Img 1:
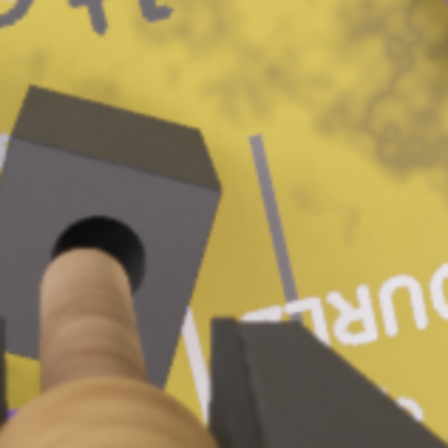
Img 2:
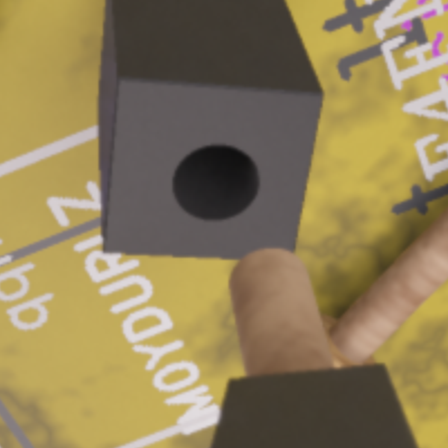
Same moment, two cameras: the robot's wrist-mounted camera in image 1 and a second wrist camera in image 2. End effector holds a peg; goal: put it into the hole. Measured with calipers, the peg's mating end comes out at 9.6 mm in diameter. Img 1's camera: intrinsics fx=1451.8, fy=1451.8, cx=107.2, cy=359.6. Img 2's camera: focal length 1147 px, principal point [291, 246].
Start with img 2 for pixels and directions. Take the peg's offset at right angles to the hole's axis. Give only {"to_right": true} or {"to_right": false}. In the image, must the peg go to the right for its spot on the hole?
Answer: {"to_right": false}
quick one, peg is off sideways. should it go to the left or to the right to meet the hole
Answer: to the left
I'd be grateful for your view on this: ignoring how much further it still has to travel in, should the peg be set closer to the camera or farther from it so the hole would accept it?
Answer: farther
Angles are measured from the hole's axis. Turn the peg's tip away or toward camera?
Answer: away
